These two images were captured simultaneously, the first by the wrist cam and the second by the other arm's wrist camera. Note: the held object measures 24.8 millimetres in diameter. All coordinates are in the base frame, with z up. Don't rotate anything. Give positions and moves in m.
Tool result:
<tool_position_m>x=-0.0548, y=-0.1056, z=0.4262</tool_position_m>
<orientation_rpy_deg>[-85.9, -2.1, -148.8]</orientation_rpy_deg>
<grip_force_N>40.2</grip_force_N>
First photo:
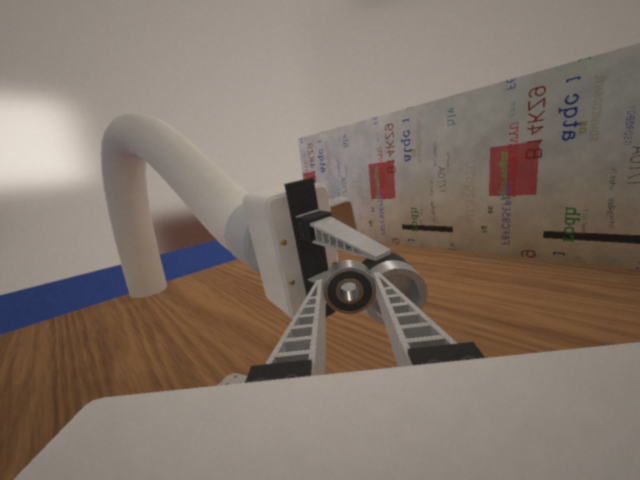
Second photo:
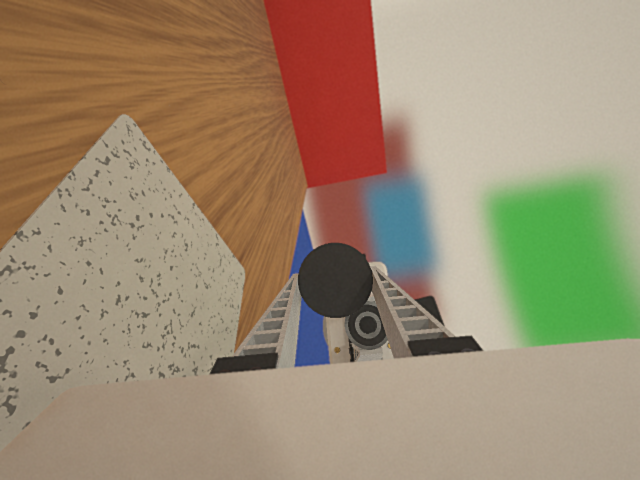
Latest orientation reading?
[-85.9, -2.1, -148.8]
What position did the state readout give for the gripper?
x=-0.0548, y=-0.1056, z=0.4262
